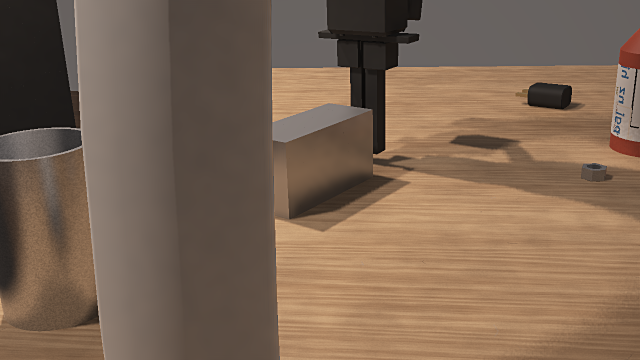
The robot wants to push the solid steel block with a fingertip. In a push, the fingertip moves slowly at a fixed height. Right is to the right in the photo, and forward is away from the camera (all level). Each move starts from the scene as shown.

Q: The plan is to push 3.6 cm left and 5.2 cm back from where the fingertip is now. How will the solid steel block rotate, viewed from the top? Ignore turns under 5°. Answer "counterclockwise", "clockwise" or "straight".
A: straight

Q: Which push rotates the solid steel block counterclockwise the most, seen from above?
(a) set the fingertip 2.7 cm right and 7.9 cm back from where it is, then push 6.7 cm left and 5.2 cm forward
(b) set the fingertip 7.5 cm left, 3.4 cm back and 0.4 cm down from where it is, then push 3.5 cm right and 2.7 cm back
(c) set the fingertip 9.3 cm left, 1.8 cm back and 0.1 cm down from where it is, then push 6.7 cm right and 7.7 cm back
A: (a)

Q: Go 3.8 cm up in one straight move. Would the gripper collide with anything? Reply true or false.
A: false

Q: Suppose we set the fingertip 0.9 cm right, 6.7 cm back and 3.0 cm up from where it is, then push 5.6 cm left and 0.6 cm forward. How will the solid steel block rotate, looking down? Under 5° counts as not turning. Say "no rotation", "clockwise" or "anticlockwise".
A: anticlockwise

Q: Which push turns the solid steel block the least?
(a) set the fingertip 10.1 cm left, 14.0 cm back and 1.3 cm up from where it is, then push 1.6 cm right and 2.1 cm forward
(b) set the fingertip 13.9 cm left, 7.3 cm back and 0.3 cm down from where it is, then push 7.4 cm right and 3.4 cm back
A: (a)

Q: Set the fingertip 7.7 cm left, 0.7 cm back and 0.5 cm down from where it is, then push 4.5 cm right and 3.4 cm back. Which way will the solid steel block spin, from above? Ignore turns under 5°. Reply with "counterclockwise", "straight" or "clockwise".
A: clockwise

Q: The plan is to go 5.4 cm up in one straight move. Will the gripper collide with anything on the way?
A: No

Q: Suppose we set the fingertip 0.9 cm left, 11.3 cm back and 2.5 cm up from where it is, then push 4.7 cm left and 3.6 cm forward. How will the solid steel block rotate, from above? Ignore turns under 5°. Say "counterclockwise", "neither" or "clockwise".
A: neither

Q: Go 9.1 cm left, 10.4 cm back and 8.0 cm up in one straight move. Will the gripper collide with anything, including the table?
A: Yes

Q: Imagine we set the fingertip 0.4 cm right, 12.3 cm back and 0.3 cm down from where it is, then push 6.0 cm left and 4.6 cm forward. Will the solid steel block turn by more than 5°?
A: No.

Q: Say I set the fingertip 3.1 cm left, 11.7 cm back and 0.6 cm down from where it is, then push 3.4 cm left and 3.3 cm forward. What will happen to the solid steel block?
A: It slides, and turns clockwise by about 25° (seen from above).

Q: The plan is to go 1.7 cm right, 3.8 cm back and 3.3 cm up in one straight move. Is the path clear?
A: Yes.

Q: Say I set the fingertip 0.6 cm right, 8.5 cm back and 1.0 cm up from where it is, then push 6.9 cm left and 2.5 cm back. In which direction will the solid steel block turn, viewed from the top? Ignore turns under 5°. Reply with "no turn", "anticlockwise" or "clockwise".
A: clockwise

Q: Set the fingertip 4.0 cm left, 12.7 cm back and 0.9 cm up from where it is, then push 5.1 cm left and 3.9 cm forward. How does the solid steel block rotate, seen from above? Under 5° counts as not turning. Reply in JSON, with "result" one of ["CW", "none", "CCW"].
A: {"result": "CW"}

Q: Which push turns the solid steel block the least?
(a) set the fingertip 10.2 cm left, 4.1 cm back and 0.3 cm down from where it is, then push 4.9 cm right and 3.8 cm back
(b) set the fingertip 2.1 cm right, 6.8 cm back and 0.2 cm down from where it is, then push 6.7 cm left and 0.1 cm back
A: (a)
